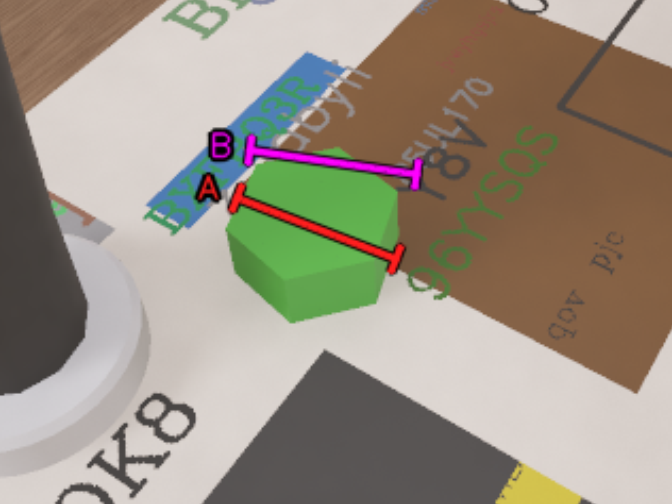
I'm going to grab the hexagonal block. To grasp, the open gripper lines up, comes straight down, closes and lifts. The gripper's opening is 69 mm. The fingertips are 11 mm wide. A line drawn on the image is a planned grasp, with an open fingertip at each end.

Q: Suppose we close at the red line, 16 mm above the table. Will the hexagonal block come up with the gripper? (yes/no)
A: yes
